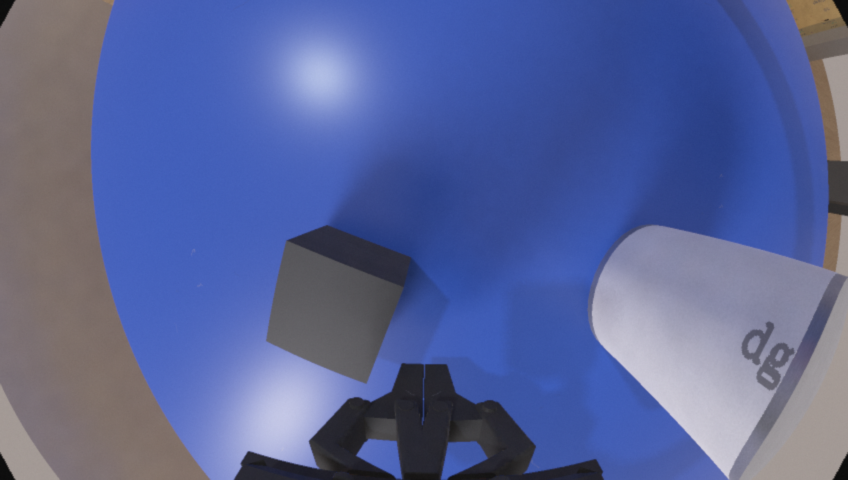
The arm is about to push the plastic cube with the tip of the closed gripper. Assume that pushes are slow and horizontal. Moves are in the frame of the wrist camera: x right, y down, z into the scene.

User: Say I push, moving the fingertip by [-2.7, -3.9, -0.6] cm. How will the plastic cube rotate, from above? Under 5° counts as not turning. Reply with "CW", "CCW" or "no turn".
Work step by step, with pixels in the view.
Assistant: The push goes from [424, 374] to [347, 279].
In the view, it goes mostly up.
The center of mass is at [342, 297]. Projected to the push's height, it's at [336, 304].
The push's line passes right of the center of mass.
Pushing up, right of the center of mass, turns it counterclockwise.
Answer: CCW
